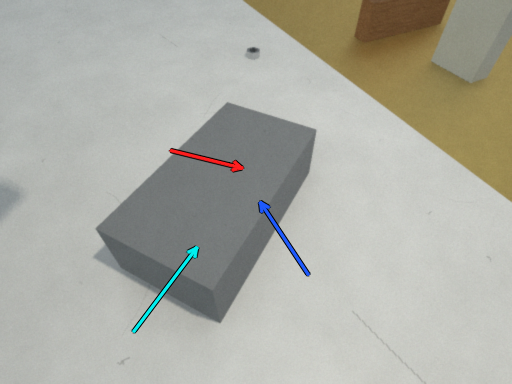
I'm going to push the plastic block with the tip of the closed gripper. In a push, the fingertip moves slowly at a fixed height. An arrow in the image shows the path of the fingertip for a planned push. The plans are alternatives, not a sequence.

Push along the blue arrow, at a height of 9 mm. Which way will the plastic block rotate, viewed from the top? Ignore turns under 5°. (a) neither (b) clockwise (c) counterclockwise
c

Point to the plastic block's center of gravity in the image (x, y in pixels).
(224, 194)

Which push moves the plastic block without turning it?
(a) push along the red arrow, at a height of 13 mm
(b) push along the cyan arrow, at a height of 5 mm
(b)
